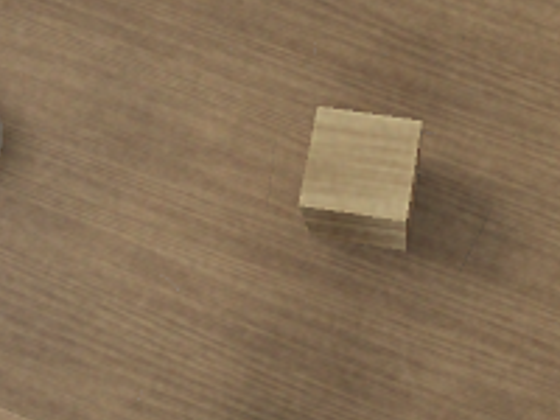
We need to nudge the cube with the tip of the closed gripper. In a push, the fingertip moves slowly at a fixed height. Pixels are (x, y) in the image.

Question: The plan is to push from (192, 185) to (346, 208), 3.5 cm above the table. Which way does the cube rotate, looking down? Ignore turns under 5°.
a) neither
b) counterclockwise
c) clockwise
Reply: b
